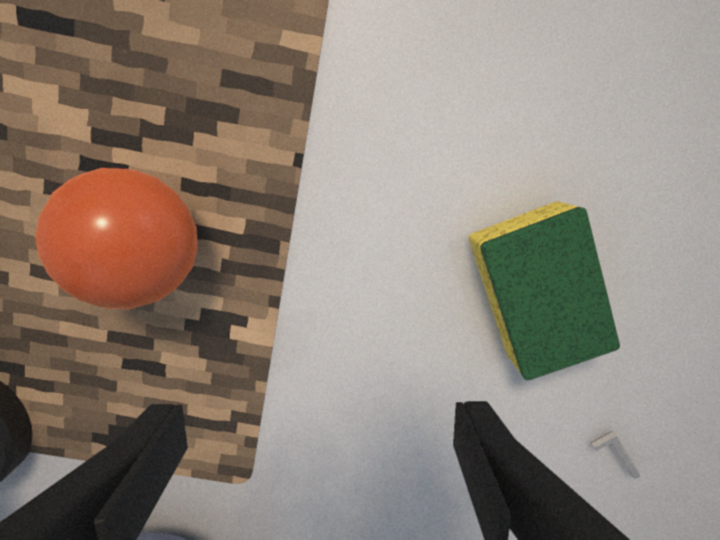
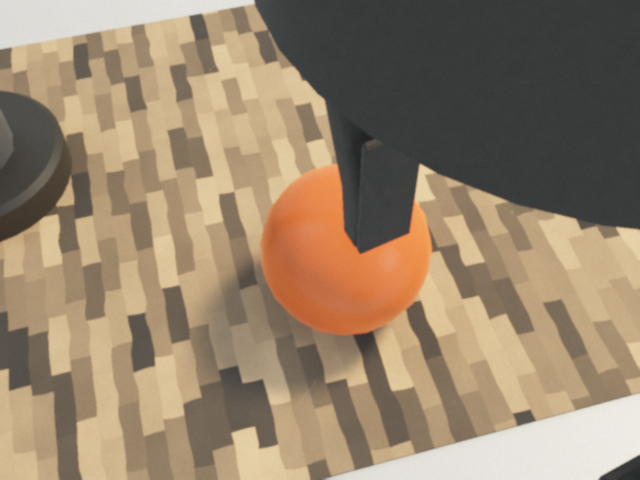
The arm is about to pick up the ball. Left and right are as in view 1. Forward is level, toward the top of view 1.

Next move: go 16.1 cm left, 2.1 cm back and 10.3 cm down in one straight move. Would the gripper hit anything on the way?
No
